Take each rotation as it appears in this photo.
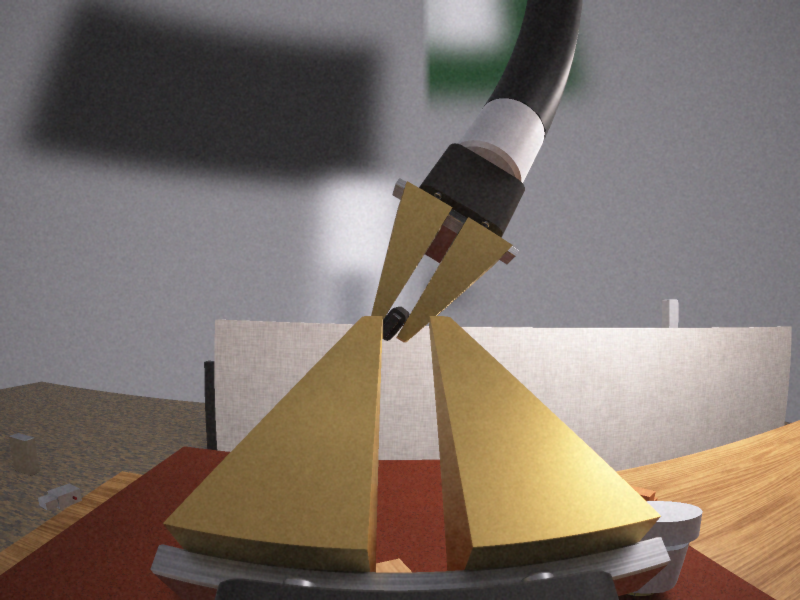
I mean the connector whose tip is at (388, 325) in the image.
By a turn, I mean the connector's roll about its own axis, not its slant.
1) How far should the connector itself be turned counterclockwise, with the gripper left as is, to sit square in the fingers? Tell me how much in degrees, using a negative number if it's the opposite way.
7.1
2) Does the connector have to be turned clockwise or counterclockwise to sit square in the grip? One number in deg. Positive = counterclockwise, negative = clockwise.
7.1
